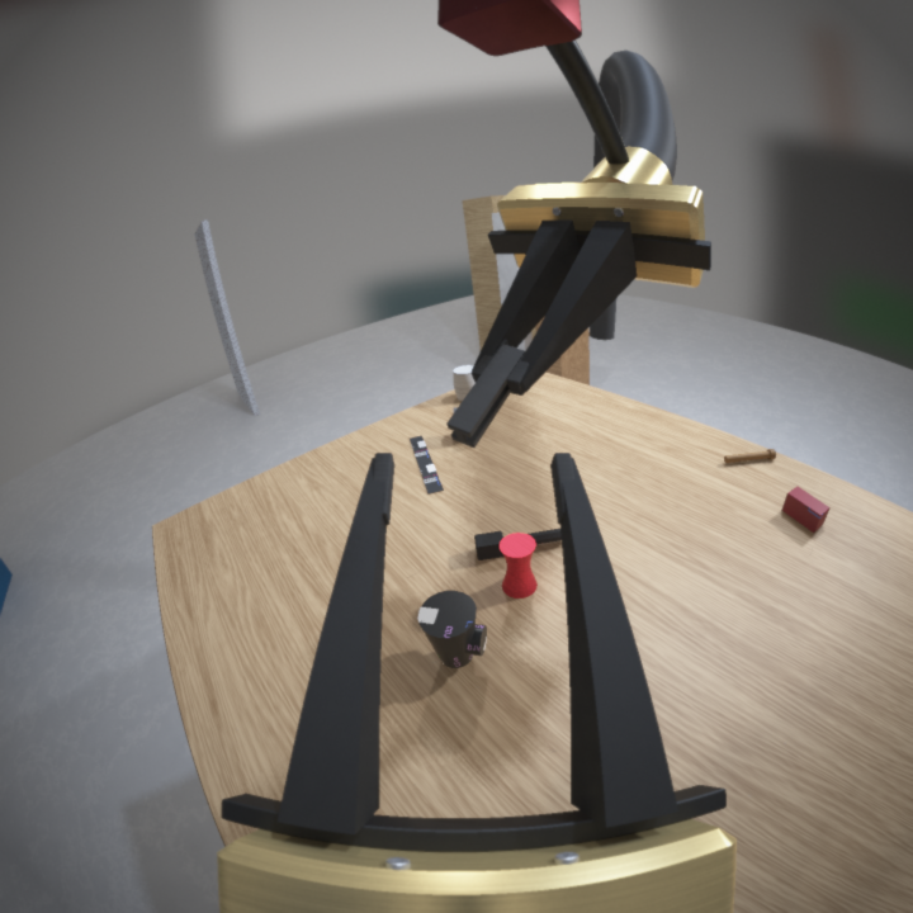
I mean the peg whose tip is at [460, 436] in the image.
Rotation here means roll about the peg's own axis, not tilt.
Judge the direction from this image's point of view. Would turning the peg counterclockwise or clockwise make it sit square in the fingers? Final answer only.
Counterclockwise
